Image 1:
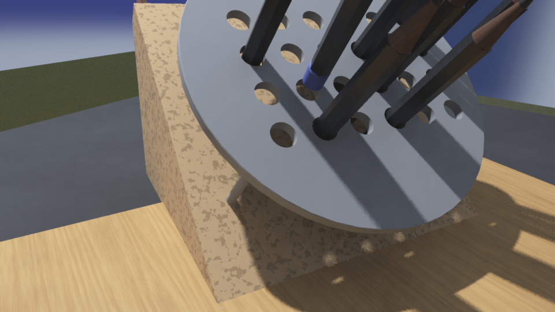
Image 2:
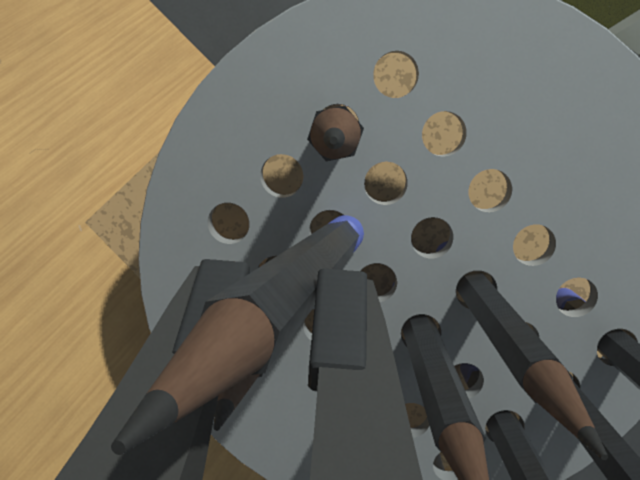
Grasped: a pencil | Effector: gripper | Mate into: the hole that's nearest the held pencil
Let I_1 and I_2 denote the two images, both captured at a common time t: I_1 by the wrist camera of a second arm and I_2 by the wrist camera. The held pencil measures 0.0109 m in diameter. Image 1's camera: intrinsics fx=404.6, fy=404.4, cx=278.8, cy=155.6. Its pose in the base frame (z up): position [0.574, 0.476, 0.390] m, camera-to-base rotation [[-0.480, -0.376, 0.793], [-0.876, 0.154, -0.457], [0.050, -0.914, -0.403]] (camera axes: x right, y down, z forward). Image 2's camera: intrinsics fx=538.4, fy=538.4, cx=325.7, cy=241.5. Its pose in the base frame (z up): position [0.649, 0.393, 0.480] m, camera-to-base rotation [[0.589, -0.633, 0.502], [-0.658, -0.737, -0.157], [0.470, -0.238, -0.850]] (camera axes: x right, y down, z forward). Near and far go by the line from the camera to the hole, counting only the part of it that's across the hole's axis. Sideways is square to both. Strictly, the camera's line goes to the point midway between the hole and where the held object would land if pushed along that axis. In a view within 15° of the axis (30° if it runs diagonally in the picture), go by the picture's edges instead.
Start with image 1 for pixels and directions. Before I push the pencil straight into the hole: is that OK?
No. Tilt the pencil's tail end 4° right and 9° away from the camera, pivoting on its leading end. Shift the pencil 5 mm towards the camera. Then guide it straight in.
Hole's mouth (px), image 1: (308, 89)
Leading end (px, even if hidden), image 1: (312, 82)
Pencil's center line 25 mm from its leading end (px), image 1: (329, 50)
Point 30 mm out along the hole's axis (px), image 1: (336, 48)
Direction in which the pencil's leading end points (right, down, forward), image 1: [-0.22, 0.38, 0.90]
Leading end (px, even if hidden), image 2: (346, 233)
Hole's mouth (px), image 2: (330, 230)
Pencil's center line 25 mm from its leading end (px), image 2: (334, 244)
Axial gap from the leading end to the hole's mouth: 1 mm
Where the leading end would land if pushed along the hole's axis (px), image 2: (346, 232)
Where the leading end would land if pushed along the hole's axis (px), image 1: (311, 83)
